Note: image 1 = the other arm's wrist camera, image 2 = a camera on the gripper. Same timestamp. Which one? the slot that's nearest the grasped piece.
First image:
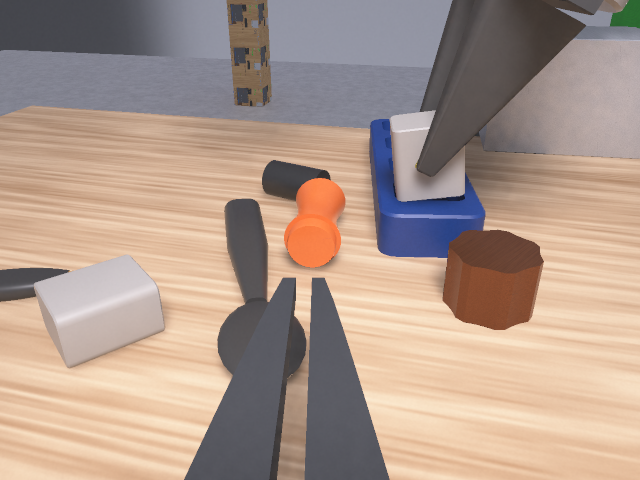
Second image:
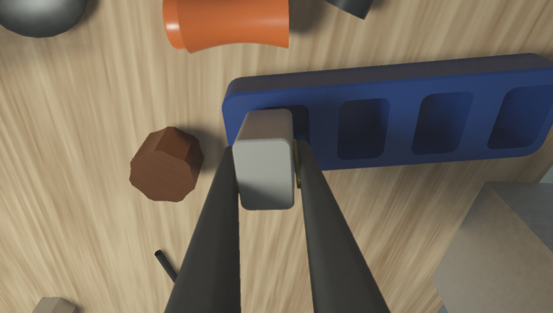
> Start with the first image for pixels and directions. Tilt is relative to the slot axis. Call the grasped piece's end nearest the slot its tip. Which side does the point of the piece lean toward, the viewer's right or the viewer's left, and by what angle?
The viewer's right, 7°

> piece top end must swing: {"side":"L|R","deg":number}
{"side":"R","deg":7}

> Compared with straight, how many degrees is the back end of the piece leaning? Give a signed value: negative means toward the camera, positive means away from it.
-5°

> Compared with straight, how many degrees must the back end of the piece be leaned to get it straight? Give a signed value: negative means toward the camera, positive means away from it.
+5°

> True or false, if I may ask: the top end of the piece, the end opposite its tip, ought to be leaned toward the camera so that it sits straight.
False

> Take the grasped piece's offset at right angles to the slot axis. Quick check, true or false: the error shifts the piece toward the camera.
True
